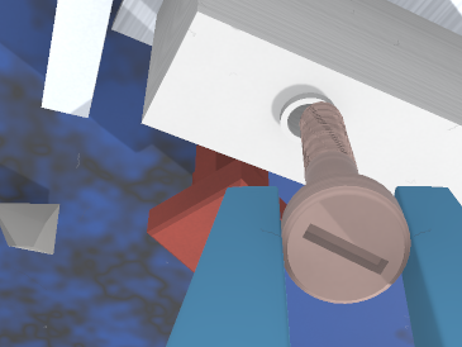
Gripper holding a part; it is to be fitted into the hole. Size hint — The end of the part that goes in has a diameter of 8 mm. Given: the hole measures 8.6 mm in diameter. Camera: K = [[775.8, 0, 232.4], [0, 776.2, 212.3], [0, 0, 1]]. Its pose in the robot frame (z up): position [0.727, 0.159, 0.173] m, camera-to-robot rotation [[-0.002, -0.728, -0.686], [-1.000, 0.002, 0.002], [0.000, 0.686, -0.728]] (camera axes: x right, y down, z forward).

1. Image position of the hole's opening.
[308, 121]
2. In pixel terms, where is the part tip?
[321, 122]
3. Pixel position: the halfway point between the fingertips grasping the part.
[335, 199]
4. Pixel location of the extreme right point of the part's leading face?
[342, 119]
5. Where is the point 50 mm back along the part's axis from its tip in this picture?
[342, 232]
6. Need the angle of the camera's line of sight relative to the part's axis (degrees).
16 degrees
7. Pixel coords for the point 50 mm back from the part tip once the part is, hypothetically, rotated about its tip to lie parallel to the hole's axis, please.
[351, 345]
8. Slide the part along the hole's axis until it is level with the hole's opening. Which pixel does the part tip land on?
[316, 90]
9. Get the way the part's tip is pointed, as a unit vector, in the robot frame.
[-0.36, -0.05, -0.93]
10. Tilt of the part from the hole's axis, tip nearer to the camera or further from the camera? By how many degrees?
Further, 21 degrees
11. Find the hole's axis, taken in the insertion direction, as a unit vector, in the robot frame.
[0.00, 0.00, -1.00]
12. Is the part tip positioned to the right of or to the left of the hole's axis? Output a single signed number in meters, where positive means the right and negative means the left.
0.0023
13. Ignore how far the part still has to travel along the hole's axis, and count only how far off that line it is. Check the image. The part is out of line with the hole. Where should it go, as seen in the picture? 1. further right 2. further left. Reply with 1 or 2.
2
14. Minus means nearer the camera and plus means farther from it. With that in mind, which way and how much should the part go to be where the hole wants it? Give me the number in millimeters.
+7.0 mm
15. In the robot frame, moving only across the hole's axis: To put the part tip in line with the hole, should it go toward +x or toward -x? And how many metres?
-x, 0.0073 m
